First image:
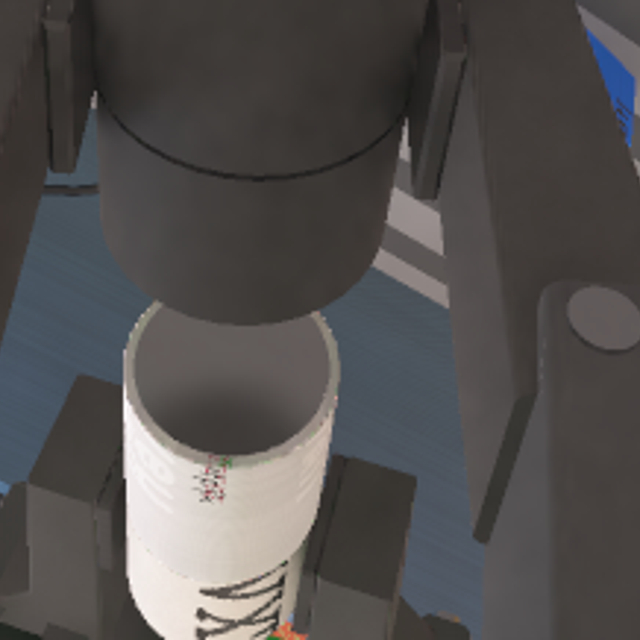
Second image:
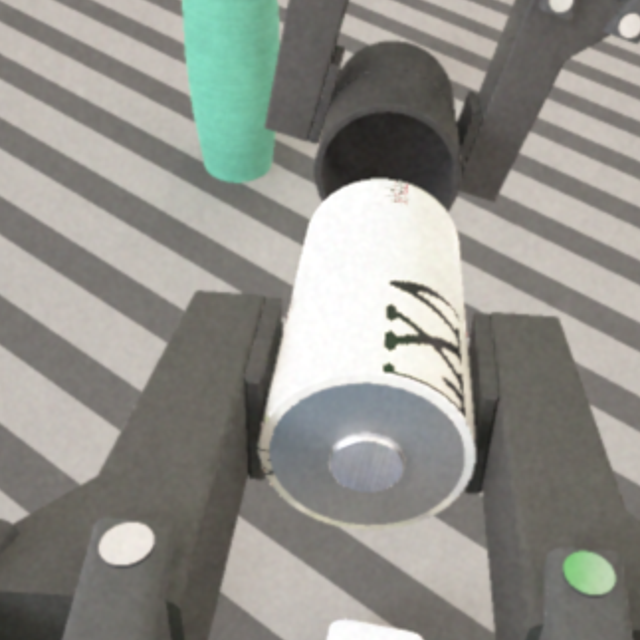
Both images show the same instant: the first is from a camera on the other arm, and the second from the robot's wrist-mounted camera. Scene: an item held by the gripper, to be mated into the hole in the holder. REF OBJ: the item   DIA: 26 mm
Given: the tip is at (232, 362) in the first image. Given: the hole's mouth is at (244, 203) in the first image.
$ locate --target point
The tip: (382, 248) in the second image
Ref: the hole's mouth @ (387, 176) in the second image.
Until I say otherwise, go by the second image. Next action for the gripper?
It's lined up and straight, so push it straight in.
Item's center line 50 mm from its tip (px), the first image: (218, 558)
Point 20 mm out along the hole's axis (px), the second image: (384, 223)
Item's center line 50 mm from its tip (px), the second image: (367, 459)
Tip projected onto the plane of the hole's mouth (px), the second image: (387, 176)
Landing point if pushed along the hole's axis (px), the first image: (244, 203)
